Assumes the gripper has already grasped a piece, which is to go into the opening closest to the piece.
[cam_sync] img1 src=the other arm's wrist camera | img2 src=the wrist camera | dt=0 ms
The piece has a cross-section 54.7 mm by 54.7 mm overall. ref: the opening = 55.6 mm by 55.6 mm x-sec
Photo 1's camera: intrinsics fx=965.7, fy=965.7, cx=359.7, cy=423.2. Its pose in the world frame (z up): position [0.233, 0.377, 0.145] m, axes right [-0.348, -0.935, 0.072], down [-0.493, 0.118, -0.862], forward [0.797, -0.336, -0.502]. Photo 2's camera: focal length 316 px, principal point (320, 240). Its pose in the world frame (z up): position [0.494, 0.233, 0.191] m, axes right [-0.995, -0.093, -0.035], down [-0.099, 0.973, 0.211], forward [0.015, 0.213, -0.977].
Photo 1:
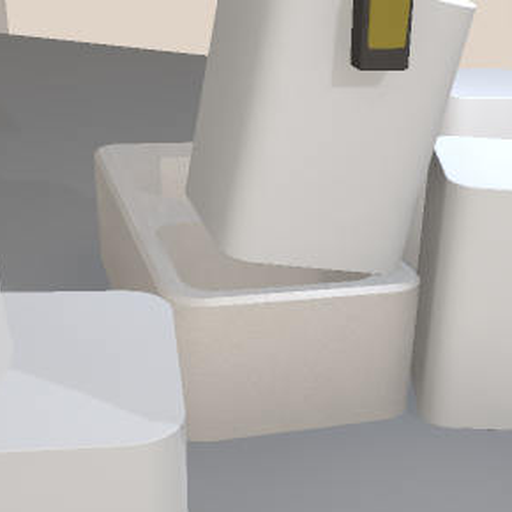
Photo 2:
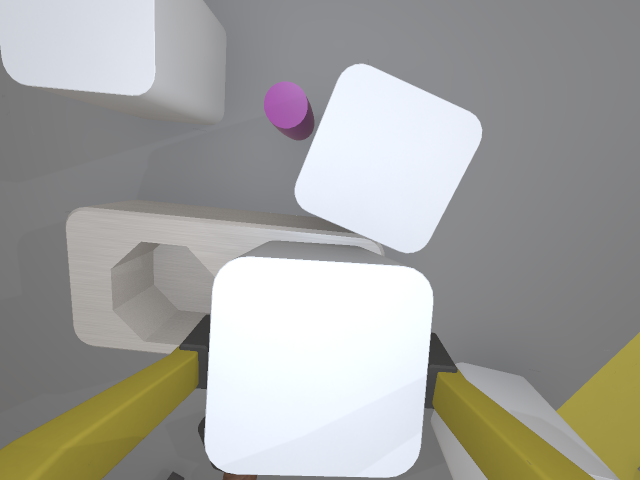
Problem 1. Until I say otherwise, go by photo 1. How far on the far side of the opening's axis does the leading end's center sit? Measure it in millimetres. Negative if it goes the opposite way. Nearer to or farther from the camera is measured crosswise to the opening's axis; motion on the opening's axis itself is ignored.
2.1
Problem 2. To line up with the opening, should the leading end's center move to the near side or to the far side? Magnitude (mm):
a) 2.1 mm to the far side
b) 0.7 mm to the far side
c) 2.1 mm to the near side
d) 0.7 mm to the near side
c
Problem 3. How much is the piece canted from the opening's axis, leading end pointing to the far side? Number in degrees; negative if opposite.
1
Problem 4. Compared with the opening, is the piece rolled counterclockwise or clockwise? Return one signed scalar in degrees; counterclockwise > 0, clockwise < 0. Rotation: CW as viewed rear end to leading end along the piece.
1
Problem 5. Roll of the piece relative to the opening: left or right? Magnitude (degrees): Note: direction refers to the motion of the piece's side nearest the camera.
right, 1°
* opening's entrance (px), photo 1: (261, 250)
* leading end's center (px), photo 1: (289, 229)
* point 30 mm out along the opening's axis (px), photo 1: (263, 149)
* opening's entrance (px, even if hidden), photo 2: (310, 310)
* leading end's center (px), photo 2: (311, 299)
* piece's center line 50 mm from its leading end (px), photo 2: (315, 337)
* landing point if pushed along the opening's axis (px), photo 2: (312, 294)
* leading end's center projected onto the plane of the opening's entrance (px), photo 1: (289, 249)
